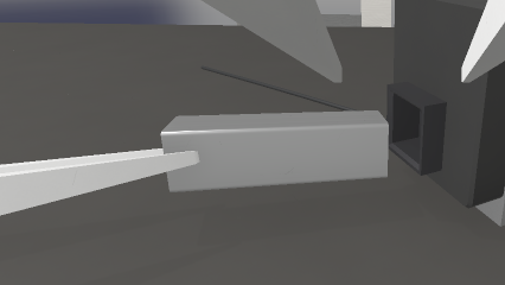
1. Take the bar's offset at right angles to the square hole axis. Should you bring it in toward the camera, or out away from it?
In toward the camera
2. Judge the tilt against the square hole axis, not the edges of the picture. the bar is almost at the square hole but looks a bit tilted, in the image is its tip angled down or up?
its tip is angled down.
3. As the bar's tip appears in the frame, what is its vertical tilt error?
Tip tilted down
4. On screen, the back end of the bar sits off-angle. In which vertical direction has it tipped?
Up
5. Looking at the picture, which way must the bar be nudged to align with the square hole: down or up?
Up
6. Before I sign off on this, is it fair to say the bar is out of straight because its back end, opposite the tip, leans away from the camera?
Yes
